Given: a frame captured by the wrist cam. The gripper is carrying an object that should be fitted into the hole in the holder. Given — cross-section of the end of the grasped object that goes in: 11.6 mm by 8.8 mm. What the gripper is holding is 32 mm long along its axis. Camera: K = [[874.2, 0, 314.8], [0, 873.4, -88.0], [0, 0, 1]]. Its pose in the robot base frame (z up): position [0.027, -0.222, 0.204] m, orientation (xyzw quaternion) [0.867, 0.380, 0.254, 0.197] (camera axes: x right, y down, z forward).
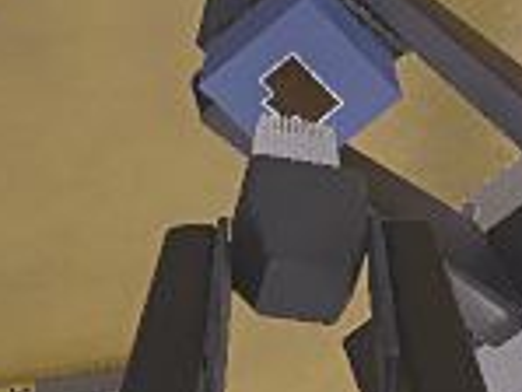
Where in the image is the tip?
(292,136)

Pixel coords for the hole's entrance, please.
(301,91)

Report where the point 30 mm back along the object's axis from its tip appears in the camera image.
(302,279)

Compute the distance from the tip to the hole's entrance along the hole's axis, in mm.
8.2 mm

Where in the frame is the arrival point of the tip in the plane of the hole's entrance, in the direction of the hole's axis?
(291,111)

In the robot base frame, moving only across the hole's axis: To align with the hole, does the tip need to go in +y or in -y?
+y

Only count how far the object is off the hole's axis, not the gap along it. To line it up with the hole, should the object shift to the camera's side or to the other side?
the camera's side

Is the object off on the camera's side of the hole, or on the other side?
the other side

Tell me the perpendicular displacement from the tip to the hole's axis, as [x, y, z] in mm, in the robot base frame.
[-1.5, 3.5, -0.7]

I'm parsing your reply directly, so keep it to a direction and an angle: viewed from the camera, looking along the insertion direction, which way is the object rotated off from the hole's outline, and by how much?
counterclockwise 35°

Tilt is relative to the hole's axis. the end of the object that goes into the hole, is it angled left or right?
left

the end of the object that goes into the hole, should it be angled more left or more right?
right

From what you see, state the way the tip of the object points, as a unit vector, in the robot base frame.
[0.31, 0.03, -0.95]

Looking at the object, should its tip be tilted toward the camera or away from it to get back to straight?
away
